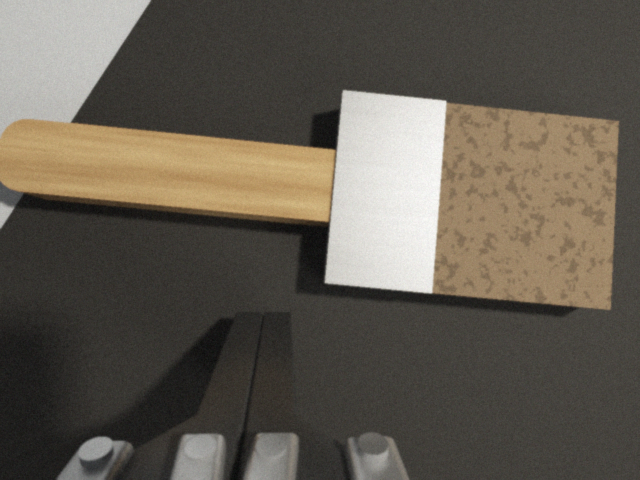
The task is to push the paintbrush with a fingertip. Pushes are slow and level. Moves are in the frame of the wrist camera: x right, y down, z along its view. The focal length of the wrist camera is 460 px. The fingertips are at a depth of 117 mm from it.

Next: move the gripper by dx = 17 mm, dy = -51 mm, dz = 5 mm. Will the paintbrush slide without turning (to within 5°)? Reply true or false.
false

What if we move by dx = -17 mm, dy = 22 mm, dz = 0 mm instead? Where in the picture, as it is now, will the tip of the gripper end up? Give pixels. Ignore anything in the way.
[196, 440]

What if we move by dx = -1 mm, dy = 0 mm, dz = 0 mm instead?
[259, 352]
